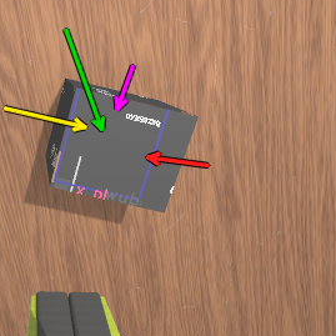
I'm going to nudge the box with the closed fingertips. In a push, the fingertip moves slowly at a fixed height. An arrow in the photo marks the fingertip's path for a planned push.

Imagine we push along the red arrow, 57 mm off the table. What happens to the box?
It slides along with almost no turn.
